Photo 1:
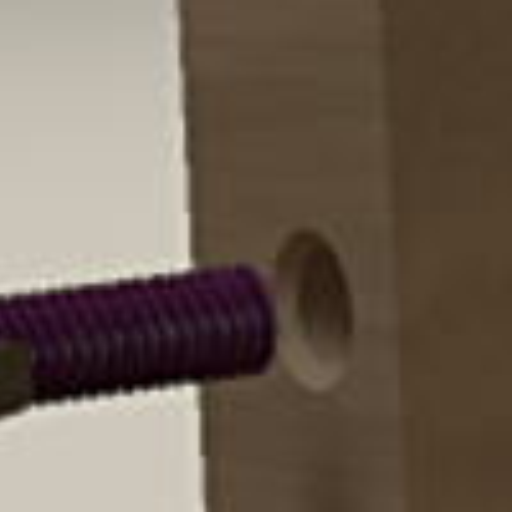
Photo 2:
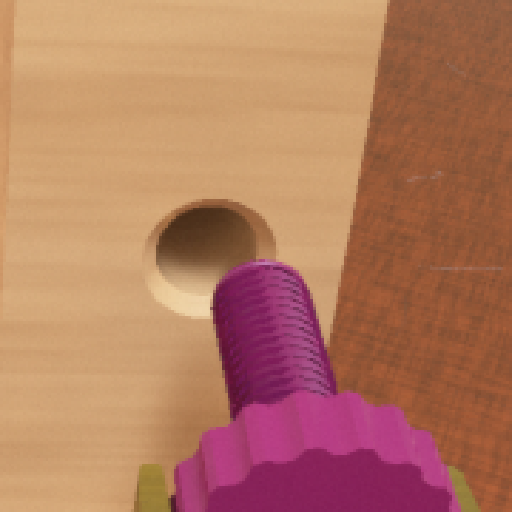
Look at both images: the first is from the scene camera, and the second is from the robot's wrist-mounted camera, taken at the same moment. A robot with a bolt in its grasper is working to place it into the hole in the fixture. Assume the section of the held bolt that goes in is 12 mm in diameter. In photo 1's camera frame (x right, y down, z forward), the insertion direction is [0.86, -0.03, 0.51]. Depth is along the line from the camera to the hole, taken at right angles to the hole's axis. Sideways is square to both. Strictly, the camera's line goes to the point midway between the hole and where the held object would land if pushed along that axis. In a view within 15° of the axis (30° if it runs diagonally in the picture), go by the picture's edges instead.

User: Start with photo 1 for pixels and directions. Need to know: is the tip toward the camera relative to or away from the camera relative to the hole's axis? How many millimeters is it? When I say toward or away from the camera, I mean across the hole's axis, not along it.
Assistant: Toward, 4.4 mm
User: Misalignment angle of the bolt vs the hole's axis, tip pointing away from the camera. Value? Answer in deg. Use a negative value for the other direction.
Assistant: -3.5
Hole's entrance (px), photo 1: (311, 309)
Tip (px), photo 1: (253, 319)
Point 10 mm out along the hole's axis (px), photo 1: (226, 318)
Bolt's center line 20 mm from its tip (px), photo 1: (75, 343)
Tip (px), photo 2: (260, 299)
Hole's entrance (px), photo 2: (209, 259)
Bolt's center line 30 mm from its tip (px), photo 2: (297, 461)
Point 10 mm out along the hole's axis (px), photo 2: (224, 302)
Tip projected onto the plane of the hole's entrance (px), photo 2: (245, 259)
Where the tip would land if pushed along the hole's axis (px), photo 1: (333, 310)
